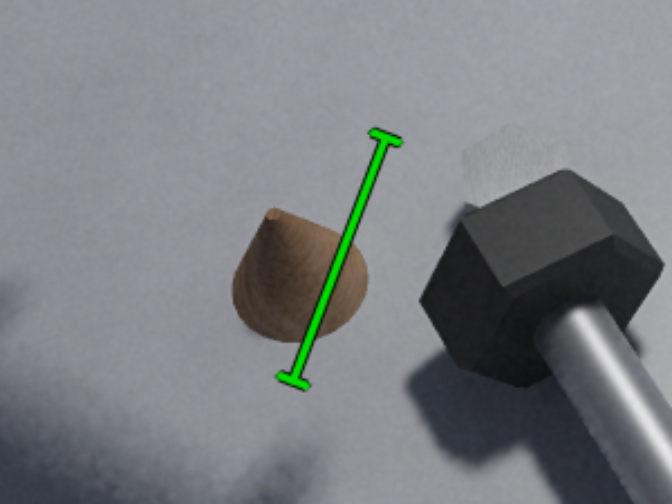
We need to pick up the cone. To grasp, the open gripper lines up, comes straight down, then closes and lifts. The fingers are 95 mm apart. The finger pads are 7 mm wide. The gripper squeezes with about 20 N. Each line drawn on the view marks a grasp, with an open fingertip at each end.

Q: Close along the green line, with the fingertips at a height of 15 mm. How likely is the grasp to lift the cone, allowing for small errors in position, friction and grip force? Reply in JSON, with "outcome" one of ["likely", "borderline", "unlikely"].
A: {"outcome": "unlikely"}
